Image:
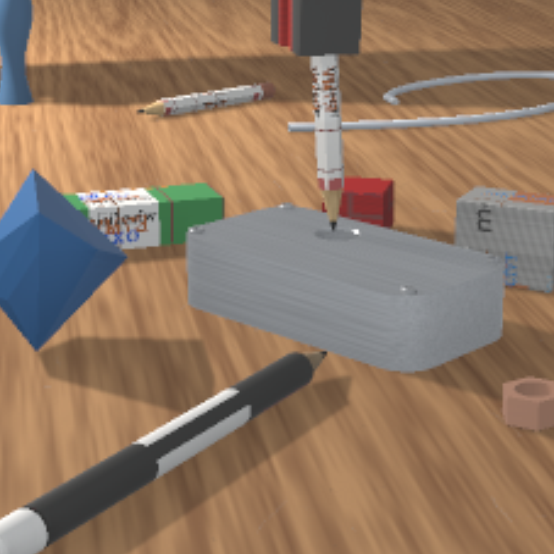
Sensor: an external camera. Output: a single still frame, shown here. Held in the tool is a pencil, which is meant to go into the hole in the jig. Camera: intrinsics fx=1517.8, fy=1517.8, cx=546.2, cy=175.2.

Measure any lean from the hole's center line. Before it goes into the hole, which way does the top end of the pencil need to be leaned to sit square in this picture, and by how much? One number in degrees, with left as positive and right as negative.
-4°
